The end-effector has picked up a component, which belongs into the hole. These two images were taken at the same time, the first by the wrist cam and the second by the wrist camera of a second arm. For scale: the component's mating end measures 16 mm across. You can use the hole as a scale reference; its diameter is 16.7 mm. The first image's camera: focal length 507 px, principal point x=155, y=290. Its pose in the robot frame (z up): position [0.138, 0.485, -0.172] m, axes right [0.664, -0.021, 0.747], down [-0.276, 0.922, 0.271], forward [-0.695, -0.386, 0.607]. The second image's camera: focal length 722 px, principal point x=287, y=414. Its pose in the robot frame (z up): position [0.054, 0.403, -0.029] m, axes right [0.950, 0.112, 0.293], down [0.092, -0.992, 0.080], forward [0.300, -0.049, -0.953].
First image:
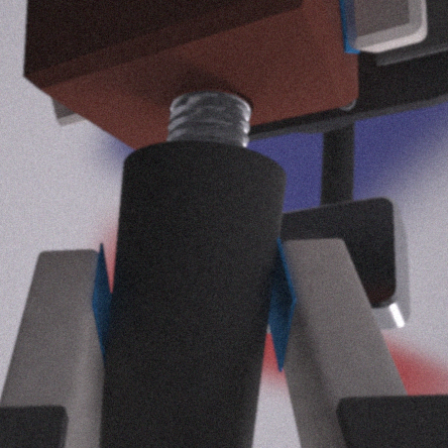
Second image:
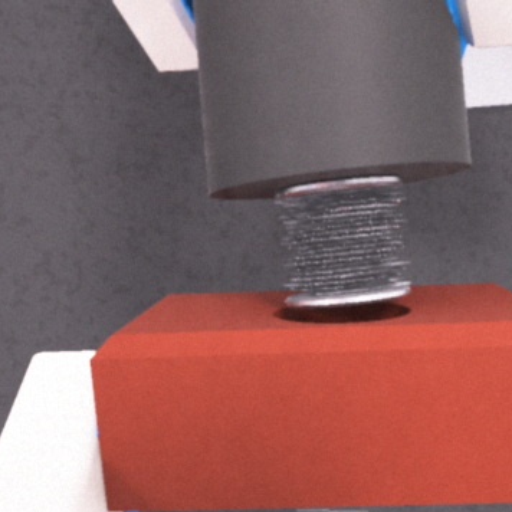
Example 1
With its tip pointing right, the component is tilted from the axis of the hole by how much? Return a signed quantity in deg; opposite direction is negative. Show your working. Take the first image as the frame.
Tip at x=210, y=107
50 mm back along its center line: x=183, y=364
If it were straight, that would be at x=208, y=366
The difference has a component of 25.0 px left
At about 5.48 px/mm, that's 25.0 / 5.48 = 4.6 mm
Its back end leans asin(4.6 / 50) = 5° that way, so its tip points right
Answer: 5

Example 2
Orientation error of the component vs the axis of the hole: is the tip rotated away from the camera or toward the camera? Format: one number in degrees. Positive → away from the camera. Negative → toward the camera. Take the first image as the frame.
2

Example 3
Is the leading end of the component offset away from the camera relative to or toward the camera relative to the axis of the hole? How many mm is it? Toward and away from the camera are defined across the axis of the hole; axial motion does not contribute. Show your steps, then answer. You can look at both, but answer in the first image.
The first image: tip at x=210, y=107, hole at x=211, y=109
The second image: tip at x=347, y=301, hole at x=341, y=311
Let g be the gap along the axis, d the offset away from the first image's camera, and s the offset to the right in the first image
s ≈ -0.2 mm
In the first image it looks -0.4 mm out along the axis: 0.9 g + 0.44 d = -0.4
In the second image it looks 1.3 mm out along the axis: 0.99 g - 0.14 d - 0.06 s = 1.3
Solving: g = 0.9 mm, d = -2.8 mm
Answer: toward, 2.8 mm

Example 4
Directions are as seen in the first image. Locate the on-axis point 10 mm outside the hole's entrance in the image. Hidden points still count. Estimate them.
x=211, y=157

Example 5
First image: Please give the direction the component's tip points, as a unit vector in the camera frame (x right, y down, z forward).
[0.11, -0.98, 0.14]

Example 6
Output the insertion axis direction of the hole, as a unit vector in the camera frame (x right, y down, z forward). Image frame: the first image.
[0.02, -0.99, 0.11]

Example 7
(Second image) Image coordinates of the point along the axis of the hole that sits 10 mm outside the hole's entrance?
x=339, y=226

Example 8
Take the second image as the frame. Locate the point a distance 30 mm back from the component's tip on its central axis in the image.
x=325, y=39

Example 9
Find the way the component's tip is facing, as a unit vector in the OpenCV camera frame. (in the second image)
[0.10, 0.97, 0.22]

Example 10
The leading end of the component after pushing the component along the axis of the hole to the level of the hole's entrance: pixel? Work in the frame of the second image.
x=348, y=308

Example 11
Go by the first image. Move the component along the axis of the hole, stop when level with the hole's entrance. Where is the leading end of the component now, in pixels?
x=210, y=103
